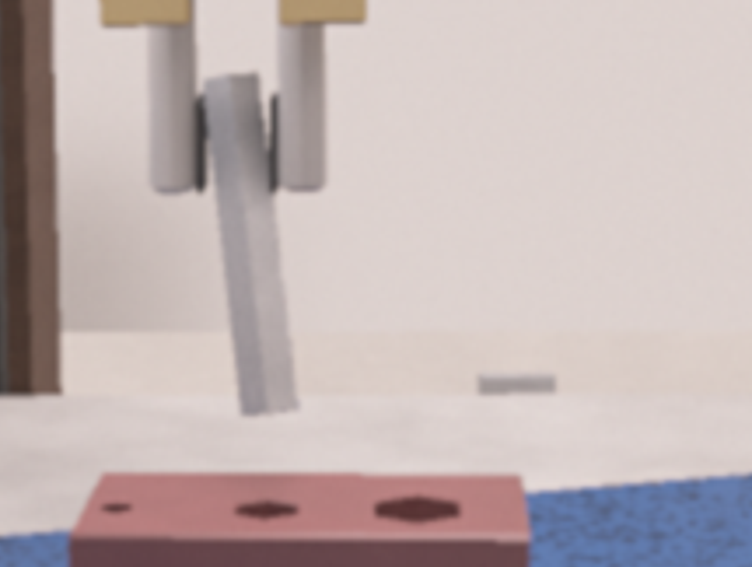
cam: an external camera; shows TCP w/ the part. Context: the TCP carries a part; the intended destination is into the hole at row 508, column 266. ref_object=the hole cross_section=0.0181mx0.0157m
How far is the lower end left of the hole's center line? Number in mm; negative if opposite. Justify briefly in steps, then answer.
Lower end at [270, 413], hole at [266, 508]
Gap along the axis ≈ 20.2 mm
Pushed straight in, it lands at [271, 488]
Its miss has a component of 5.2 px right
Scale that way ≈ 3.84 px/mm
Offset = 5.2 / 3.84 = 1.4 mm
Answer: -1.4
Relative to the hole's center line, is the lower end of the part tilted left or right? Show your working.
Lower end at [270, 413]
50 mm back along its center line: [248, 225]
If it were straight, that would be at [267, 226]
The difference has a component of 19.4 px left
At about 3.78 px/mm, that's 19.4 / 3.78 = 5.1 mm
Its top leans asin(5.1 / 50) = 6° that way, so its lower end points right
Answer: right
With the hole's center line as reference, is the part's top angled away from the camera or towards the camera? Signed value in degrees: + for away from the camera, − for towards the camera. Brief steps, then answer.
If it were straight, the part would be seen about 76° from end-on
It's seen about 91° from end-on
Its top leans 91 - 76 = 15° away from the camera, so its lower end points towards the camera
Answer: +15
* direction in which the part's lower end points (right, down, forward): [0.12, 0.98, -0.16]
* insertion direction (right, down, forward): [0.01, 1.00, 0.09]
